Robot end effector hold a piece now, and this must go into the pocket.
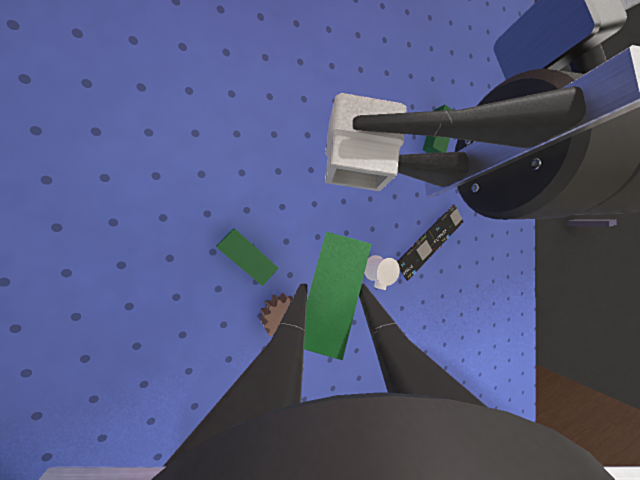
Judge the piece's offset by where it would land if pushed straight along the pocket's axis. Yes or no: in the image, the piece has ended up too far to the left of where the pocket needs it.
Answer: Yes
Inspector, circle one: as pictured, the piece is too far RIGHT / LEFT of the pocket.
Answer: Left
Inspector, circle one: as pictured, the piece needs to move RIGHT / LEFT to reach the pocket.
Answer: Right
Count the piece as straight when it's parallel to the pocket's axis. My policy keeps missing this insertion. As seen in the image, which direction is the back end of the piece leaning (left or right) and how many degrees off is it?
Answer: Left, 8 degrees
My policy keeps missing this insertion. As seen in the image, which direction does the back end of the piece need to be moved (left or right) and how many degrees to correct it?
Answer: Right, 8 degrees
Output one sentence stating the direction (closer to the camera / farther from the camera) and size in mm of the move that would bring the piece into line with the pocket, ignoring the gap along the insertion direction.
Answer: Move it 11.9 mm closer to the camera.
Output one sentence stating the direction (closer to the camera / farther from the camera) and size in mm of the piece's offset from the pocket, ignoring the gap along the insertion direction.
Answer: The piece is 11.9 mm farther from the camera.
